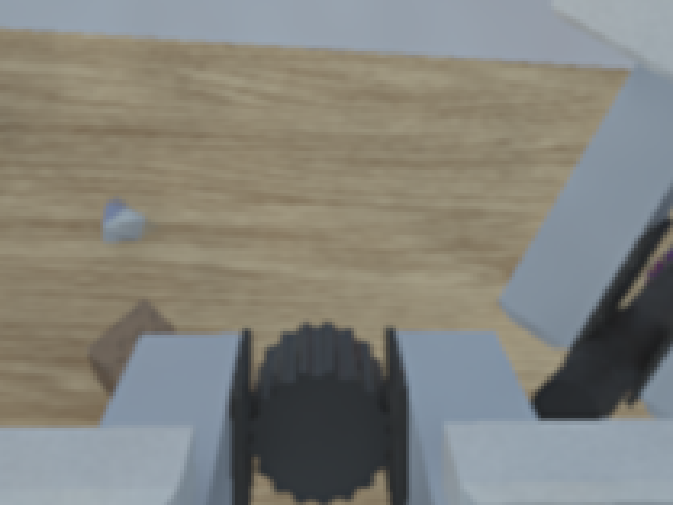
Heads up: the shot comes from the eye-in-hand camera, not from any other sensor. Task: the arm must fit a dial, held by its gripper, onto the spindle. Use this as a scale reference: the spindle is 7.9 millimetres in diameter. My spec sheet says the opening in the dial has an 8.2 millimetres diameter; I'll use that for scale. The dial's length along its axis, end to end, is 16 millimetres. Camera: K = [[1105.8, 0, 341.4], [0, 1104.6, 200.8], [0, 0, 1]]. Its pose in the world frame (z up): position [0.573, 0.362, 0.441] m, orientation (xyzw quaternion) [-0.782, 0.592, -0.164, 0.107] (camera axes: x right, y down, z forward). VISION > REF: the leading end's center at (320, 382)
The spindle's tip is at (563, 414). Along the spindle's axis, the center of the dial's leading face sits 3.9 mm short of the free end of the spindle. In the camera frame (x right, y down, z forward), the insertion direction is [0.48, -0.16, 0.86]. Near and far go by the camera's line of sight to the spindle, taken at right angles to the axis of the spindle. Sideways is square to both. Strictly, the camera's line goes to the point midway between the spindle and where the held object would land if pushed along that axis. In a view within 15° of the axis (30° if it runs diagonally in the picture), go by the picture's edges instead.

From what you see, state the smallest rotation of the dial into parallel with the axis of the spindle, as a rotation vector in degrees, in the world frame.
[-24, -7, -17]
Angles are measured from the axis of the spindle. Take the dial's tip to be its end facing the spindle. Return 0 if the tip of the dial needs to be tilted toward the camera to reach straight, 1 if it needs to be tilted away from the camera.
0
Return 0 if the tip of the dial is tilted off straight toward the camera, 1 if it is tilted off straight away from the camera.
1
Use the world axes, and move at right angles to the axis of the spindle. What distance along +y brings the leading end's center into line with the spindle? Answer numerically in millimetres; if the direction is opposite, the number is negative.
-24.2
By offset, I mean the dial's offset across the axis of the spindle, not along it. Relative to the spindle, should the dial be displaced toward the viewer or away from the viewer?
Toward the viewer
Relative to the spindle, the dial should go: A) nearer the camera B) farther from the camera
A
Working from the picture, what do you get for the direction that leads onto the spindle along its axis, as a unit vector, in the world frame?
[0.59, -0.44, -0.68]
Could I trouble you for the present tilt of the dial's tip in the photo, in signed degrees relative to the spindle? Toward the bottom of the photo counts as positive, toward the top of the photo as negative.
-21°
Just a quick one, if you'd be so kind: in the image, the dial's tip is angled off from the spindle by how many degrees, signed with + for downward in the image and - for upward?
-21°
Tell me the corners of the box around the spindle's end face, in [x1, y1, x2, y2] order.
[529, 379, 599, 449]
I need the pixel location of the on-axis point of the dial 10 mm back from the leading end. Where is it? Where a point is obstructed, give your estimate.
(320, 416)
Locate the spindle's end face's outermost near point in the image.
(590, 395)
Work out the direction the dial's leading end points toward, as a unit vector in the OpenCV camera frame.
[-0.02, -0.21, 0.98]
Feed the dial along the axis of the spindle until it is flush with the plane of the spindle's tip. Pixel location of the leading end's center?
(335, 372)
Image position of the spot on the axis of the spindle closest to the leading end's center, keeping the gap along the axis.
(552, 426)
